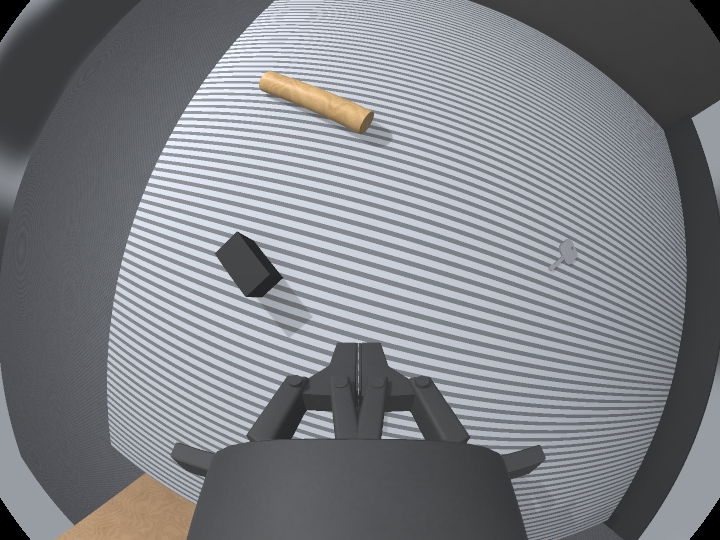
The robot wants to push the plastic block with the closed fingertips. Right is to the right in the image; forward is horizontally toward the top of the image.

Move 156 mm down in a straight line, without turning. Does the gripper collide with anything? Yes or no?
Yes
